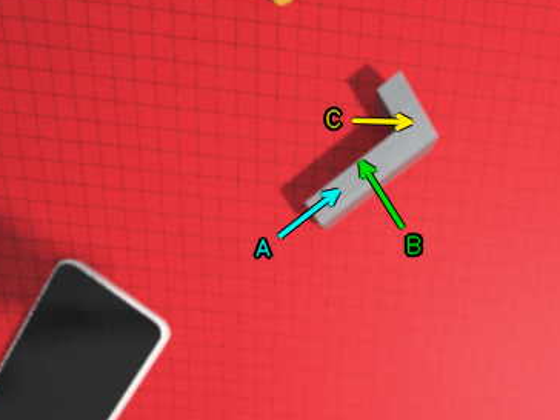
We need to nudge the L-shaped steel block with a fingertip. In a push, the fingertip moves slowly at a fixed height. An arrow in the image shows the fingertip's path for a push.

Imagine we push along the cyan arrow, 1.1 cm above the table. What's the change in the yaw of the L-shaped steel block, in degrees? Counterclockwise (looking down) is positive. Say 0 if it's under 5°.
0
